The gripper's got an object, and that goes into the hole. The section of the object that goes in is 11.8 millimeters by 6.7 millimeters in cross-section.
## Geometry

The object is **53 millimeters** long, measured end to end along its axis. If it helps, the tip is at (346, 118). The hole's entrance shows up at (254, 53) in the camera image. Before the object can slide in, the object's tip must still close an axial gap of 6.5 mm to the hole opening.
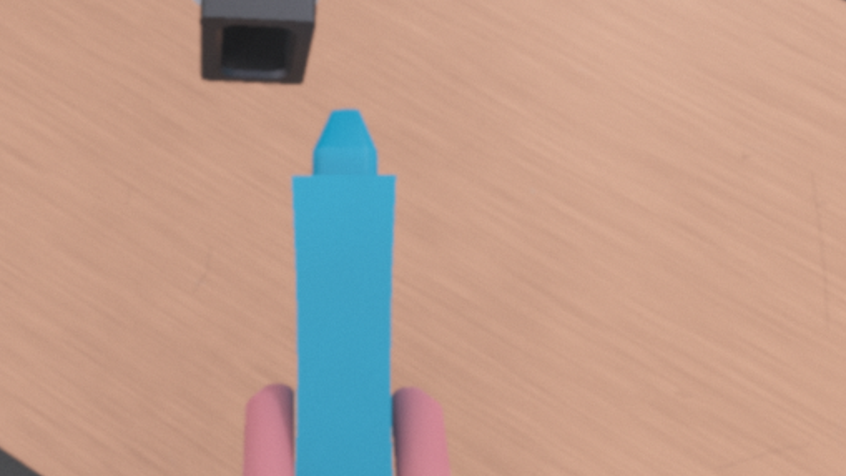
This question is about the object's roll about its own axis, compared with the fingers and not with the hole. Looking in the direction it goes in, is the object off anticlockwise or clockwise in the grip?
anticlockwise
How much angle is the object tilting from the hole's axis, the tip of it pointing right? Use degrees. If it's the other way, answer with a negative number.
0
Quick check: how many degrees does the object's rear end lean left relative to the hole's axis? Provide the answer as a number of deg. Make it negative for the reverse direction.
0
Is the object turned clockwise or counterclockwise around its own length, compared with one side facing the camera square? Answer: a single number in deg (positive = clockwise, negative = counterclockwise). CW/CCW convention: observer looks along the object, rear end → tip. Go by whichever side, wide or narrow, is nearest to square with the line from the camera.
-2
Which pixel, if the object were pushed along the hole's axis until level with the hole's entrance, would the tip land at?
(346, 62)
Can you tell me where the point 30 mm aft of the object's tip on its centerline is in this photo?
(346, 402)
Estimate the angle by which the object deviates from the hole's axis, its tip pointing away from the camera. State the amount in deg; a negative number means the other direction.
0
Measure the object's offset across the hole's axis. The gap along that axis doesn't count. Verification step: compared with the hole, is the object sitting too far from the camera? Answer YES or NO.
YES
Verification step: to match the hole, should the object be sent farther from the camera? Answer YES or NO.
NO
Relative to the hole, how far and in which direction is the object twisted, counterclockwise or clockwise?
It's twisted 9° counterclockwise.
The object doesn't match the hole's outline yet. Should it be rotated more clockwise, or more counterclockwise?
It should be rotated more clockwise.
